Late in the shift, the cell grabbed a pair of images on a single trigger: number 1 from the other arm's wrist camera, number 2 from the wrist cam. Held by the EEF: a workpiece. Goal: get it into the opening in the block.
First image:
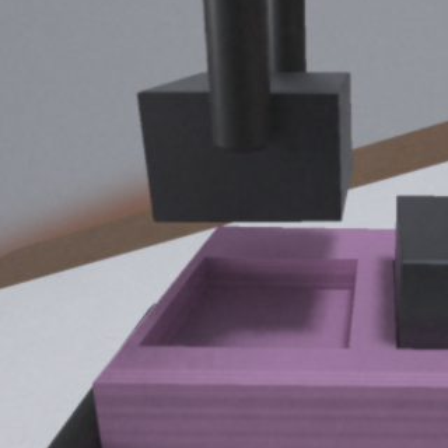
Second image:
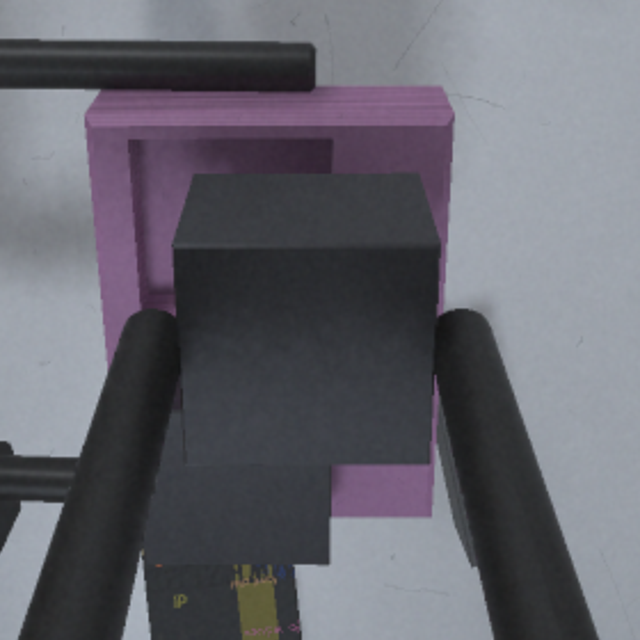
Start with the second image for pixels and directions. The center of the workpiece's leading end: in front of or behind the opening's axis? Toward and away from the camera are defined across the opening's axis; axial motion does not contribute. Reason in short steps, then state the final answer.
The second image: leading end at [306, 272], opening at [233, 230]
The first image: leading end at [267, 193], opening at [265, 295]
Let g be the gap along the axis, d the offset away from the second image's camera, and s the offset to the right in the second image
s ≈ 12.2 mm
In the second image it looks 4.5 mm out along the axis: 0.47 g + 0.88 d - 0.08 s = 4.5
In the first image it looks 20.3 mm out along the axis: 0.88 g - 0.15 d + 0.45 s = 20.3
Solving: g = 16.4 mm, d = -2.5 mm
=> in front
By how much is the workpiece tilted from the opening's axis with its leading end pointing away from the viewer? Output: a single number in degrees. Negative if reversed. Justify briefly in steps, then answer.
If it were straight, the workpiece would be seen about 30° from end-on
It's seen about 29° from end-on
Its tail end leans 30 - 29 = 1° toward the viewer, so its leading end points away from the viewer
=> 1
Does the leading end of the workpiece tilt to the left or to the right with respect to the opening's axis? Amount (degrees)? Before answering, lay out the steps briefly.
Leading end at [306, 272]
20 mm back along its center line: [306, 348]
If it were straight, that would be at [306, 350]
The difference has a component of 0.6 px to the left
At about 7.64 px/mm, that's 0.6 / 7.64 = 0.1 mm
Its tail end leans asin(0.1 / 20) = 0° that way
=> 0°
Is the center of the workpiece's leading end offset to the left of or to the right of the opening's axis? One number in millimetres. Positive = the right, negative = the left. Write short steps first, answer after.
Leading end at [306, 272], opening at [233, 230]
Gap along the axis ≈ 16.4 mm
Pushed straight in, it lands at [306, 222]
Its miss has a component of 72.1 px to the right
Scale that way ≈ 5.89 px/mm
Offset = 72.1 / 5.89 = 12.2 mm
=> 12.2
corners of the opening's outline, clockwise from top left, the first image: [204, 256], [358, 259], [348, 348], [137, 346]
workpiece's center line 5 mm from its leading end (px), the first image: [265, 170]
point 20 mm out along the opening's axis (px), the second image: [223, 293]
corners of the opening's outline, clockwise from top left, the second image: [127, 139], [333, 138], [332, 316], [141, 316]
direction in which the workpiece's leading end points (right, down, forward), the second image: [0.01, -0.32, 0.95]
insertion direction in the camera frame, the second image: [0.01, -0.34, 0.94]
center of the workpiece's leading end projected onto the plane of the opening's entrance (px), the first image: [270, 267]
